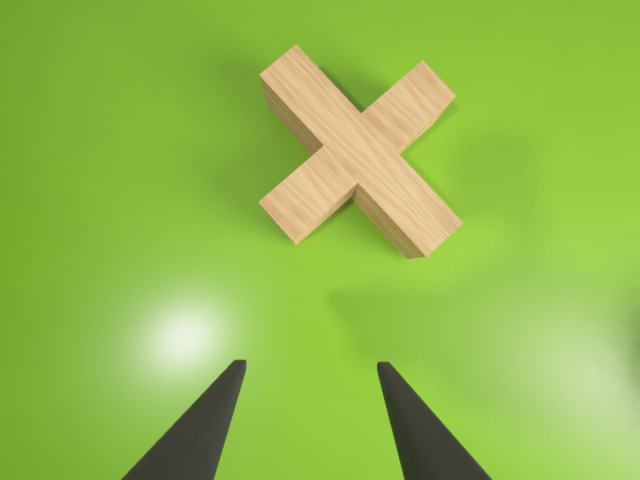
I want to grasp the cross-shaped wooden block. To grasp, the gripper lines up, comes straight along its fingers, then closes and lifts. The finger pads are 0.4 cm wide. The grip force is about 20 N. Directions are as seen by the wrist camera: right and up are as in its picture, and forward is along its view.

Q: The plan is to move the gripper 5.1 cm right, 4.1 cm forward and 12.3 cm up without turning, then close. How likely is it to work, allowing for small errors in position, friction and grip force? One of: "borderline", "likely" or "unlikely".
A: unlikely

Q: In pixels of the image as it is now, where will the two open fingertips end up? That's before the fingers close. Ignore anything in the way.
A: (386, 43) and (477, 45)
